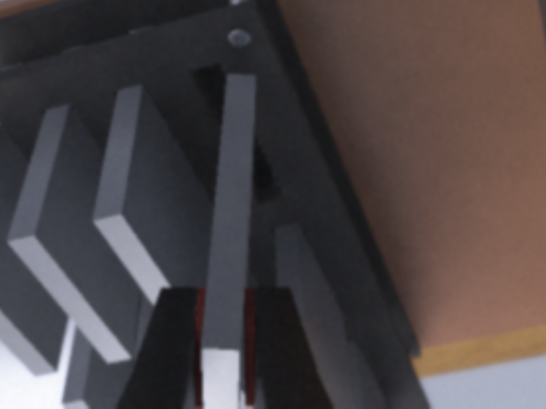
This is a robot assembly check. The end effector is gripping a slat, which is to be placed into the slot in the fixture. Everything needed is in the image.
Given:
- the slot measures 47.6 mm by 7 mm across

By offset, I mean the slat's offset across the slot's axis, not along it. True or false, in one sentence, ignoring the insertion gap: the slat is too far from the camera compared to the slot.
False, it is not too far from the camera.
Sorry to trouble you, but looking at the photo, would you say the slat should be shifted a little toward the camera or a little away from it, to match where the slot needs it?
away
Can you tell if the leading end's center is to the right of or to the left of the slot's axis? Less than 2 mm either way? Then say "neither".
neither
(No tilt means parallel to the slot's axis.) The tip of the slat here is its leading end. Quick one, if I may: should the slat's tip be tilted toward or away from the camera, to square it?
Away
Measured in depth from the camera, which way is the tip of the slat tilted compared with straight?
Toward the camera
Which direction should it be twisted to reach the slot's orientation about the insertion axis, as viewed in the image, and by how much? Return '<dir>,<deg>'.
counterclockwise,21
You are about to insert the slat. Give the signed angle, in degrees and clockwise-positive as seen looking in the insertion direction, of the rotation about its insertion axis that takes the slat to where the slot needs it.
-21°
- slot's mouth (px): [240, 138]
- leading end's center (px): [240, 143]
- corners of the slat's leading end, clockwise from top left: [227, 73], [255, 74], [250, 202], [226, 201]
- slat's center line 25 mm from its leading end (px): [233, 241]
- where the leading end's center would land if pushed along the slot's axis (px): [240, 129]
